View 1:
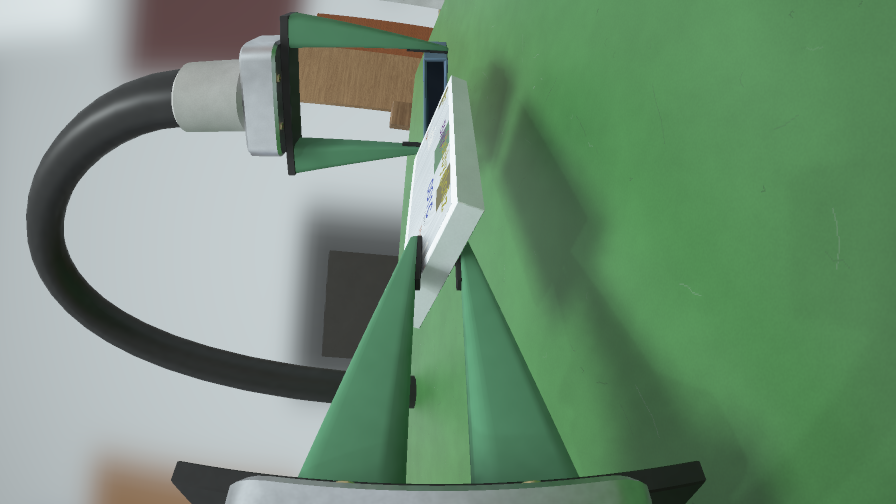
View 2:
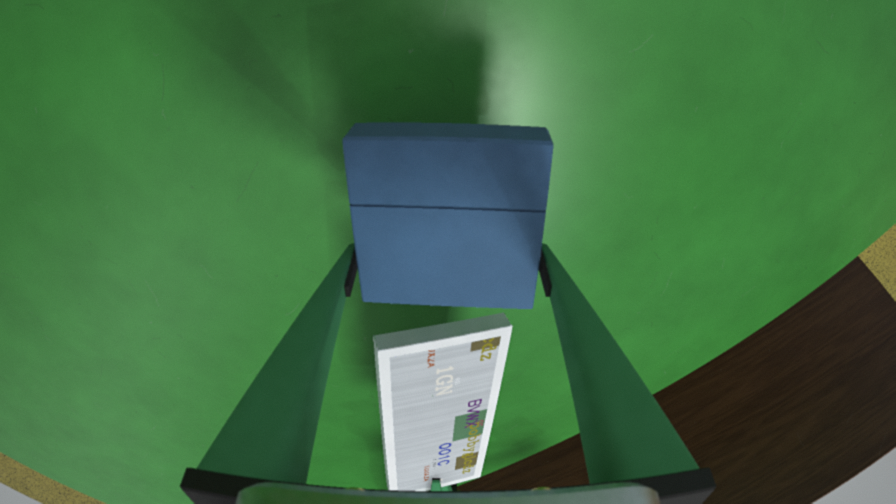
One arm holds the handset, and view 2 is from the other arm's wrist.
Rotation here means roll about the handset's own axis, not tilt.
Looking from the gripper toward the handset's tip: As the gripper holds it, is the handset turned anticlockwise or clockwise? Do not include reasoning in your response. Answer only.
clockwise
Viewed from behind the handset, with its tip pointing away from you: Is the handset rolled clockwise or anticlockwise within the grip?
clockwise
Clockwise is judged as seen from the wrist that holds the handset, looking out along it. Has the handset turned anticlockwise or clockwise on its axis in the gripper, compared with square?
clockwise
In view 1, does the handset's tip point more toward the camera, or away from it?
away
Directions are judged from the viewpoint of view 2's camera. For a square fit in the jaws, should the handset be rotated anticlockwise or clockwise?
clockwise
